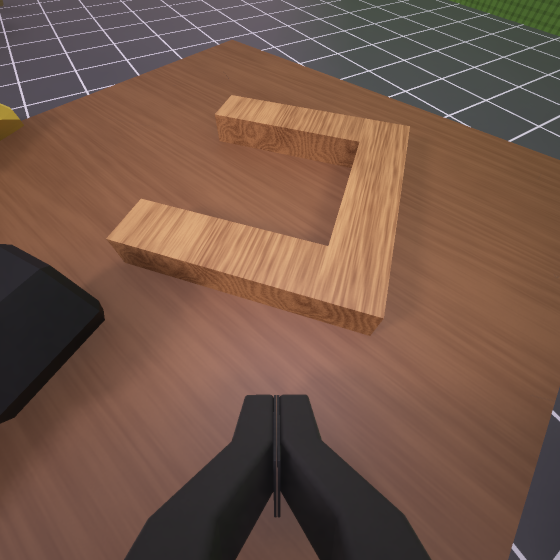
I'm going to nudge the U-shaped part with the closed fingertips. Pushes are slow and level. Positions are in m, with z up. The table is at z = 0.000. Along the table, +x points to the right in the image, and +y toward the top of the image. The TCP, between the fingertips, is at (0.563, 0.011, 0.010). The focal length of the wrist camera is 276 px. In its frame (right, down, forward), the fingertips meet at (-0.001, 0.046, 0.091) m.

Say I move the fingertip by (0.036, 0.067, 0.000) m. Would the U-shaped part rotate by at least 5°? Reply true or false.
true

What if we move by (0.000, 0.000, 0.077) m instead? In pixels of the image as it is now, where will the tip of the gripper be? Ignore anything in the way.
(276, 336)
